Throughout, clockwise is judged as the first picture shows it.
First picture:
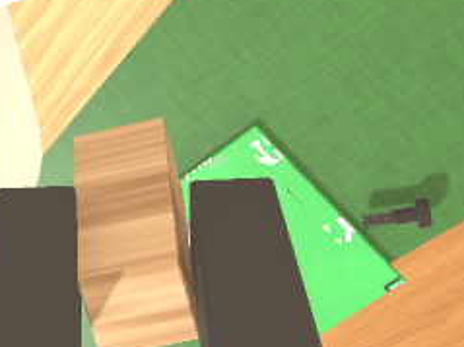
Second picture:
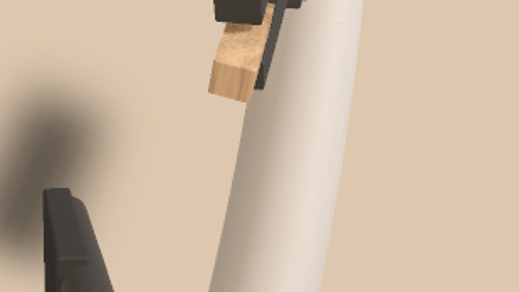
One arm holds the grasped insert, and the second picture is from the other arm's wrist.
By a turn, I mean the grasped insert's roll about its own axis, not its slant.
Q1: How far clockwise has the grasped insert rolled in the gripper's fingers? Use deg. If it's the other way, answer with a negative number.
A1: -12

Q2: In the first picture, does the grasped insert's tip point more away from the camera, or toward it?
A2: away
